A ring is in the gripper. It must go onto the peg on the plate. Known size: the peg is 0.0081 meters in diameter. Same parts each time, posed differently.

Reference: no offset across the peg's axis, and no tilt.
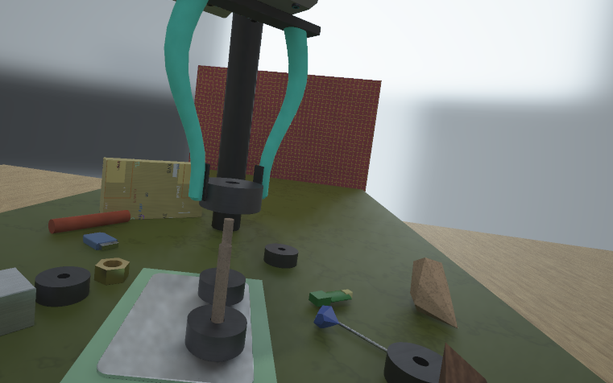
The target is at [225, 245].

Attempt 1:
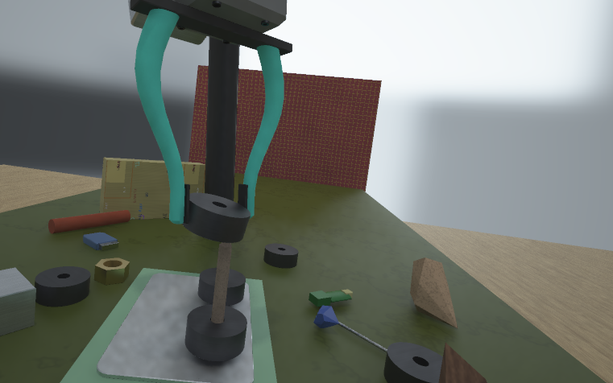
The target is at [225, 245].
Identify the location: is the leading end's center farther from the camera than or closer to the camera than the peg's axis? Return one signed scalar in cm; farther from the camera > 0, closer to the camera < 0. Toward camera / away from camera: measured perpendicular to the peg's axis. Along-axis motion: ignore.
-0.96

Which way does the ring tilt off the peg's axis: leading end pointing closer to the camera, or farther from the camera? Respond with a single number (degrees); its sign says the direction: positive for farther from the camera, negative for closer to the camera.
3

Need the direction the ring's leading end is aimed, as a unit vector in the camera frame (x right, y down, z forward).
[-0.30, 0.94, 0.13]

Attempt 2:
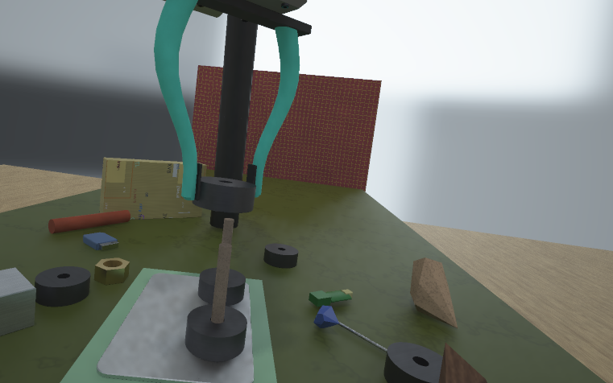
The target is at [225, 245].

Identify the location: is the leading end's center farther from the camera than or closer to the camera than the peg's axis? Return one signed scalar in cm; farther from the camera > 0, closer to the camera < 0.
0.25

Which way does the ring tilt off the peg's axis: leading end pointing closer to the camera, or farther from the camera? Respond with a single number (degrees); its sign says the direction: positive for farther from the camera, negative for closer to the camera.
-1

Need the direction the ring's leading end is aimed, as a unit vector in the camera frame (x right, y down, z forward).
[-0.14, 0.99, 0.07]

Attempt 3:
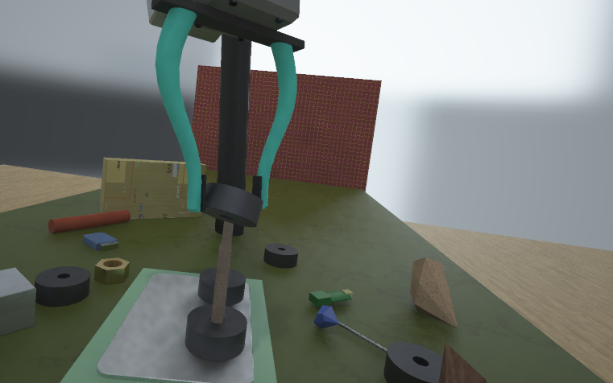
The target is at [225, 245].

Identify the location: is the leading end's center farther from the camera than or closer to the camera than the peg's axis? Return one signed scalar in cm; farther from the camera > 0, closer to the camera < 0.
-0.24

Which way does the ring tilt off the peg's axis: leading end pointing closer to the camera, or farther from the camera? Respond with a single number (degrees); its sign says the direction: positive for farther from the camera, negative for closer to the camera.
-23

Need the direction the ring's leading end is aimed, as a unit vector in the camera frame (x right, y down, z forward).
[-0.29, 0.91, -0.30]

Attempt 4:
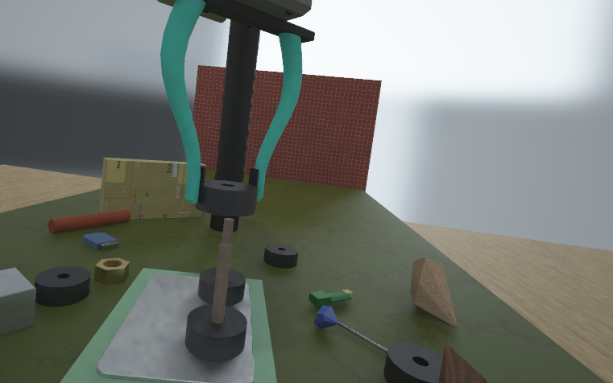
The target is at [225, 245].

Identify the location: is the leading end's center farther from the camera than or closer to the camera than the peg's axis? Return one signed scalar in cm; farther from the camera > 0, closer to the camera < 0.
0.45

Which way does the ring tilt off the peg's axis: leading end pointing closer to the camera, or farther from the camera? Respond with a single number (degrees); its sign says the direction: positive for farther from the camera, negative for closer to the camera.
0

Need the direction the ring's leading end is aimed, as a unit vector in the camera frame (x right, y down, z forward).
[-0.11, 0.99, 0.09]

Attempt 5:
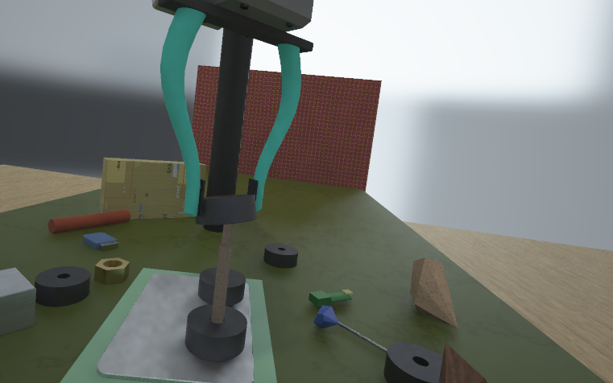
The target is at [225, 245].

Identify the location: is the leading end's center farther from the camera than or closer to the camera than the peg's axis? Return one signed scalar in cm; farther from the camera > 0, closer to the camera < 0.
0.21

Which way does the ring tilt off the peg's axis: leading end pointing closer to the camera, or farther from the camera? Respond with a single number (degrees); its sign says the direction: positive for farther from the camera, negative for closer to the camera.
-8

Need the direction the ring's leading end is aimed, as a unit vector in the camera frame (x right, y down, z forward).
[0.07, 1.00, -0.05]

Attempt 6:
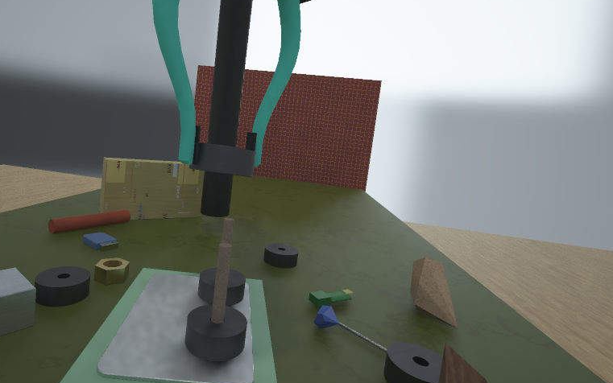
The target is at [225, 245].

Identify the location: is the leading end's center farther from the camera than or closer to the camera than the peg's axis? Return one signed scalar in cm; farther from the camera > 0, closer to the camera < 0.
-0.50

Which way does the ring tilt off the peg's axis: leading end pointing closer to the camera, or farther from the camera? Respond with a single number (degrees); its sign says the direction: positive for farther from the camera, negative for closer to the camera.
-7

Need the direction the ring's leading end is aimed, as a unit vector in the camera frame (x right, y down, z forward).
[-0.14, 0.99, -0.03]

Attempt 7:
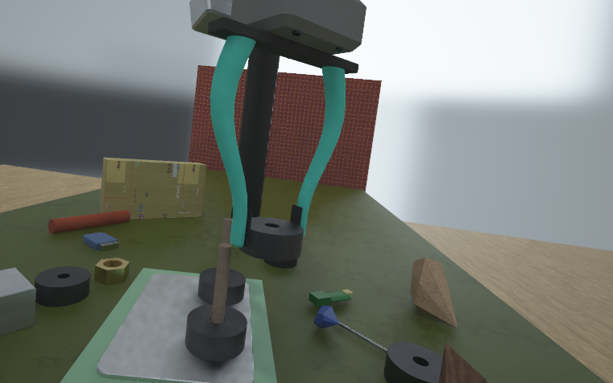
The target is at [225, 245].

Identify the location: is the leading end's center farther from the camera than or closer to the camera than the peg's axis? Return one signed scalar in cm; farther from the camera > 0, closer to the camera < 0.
-0.44

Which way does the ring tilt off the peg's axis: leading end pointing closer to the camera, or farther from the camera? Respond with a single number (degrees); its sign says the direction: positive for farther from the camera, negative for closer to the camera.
0

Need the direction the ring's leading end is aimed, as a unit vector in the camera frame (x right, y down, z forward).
[-0.11, 0.99, 0.09]
